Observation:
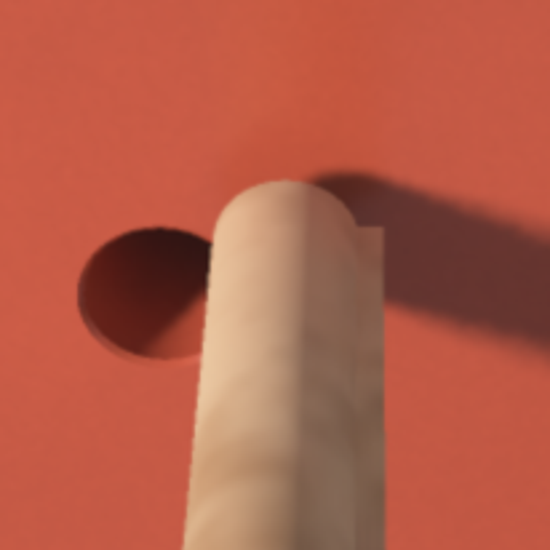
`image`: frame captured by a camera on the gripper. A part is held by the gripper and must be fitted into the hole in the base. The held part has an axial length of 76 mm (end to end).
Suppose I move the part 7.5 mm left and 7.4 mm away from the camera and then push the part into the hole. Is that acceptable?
Yes. It's already straight, so go ahead.
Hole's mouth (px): [162, 298]
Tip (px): [286, 242]
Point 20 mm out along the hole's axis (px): [136, 506]
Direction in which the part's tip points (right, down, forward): [0.00, -0.41, 0.91]
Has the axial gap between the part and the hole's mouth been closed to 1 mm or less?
No
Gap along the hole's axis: 3.4 mm
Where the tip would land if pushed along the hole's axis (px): [288, 211]
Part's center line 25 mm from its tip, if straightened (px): [272, 514]
